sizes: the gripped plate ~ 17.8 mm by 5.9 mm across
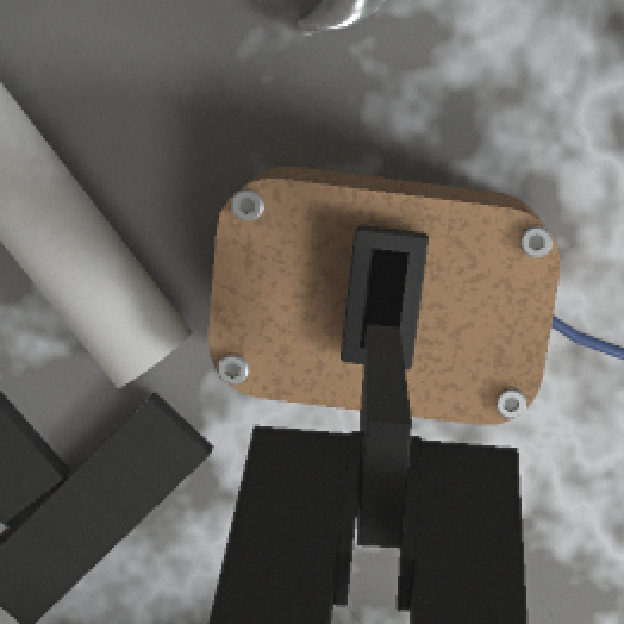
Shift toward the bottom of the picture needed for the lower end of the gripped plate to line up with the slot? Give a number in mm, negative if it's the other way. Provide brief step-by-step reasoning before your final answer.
Leading end at (379, 373), slot at (383, 300)
Gap along the axis ≈ 11.0 mm
Pushed straight in, it lands at (381, 359)
Its miss has a component of 58.5 px toward the bottom of the picture
Scale that way ≈ 5.19 px/mm
Offset = 58.5 / 5.19 = 11.3 mm
Answer: -11.3
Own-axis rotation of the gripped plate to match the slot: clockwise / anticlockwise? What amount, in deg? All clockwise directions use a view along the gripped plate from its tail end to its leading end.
clockwise, 2°
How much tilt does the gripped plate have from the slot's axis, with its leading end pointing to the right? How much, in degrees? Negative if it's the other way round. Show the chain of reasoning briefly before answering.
Leading end at (379, 373)
50 mm back along its center line: (383, 460)
If it were straight, that would be at (368, 462)
The difference has a component of 14.8 px to the right
At about 7.09 px/mm, that's 14.8 / 7.09 = 2.1 mm
Its tail end leans asin(2.1 / 50) = 2° that way, so its leading end points to the left
Answer: -2
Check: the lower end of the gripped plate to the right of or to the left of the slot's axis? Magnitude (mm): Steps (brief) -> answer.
Leading end at (379, 373), slot at (383, 300)
Gap along the axis ≈ 11.0 mm
Pushed straight in, it lands at (381, 359)
Its miss has a component of 3.1 px to the left
Scale that way ≈ 5.31 px/mm
Offset = 3.1 / 5.31 = 0.6 mm
Answer: left, 0.6 mm
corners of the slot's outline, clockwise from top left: (370, 247), (409, 252), (396, 352), (359, 347)
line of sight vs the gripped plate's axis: 14°
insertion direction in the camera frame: [0.00, -0.27, 0.96]
